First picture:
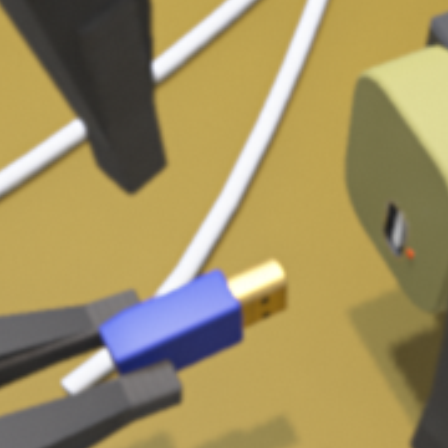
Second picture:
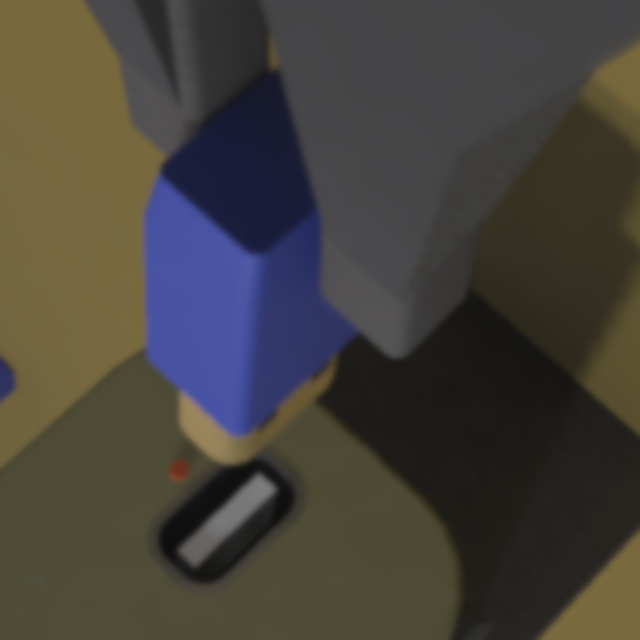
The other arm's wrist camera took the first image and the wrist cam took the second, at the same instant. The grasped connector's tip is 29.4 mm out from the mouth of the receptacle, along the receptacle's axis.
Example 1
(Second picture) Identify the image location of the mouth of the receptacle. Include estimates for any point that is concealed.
(227, 517)
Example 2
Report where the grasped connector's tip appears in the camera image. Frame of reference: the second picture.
(257, 392)
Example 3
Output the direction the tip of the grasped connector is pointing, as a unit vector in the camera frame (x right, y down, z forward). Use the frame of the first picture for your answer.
[0.88, -0.42, 0.22]
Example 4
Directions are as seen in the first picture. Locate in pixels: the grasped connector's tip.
(279, 283)
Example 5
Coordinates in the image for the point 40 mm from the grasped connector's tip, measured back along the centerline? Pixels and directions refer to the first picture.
(115, 359)
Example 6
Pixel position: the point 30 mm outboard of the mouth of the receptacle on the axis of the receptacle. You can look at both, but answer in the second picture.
(238, 408)
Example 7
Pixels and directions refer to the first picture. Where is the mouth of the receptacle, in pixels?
(395, 230)
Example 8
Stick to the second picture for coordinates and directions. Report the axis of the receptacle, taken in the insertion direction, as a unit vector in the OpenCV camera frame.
[-0.07, 0.42, 0.91]
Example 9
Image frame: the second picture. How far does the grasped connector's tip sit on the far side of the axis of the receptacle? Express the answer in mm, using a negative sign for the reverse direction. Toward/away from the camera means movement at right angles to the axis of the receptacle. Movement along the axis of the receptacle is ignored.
2
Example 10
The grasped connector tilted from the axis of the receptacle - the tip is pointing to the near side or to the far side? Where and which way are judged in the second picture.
Near side
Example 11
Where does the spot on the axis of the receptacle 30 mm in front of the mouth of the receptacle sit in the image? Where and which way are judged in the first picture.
(277, 279)
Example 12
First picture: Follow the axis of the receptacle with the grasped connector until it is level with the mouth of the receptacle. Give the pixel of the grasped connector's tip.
(393, 236)
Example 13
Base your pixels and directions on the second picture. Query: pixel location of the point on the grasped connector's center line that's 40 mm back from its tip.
(282, 152)
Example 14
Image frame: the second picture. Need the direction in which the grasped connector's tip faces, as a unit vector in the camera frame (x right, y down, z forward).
[-0.07, 0.45, 0.89]
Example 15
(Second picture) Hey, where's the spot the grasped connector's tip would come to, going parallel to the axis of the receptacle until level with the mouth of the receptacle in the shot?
(244, 500)
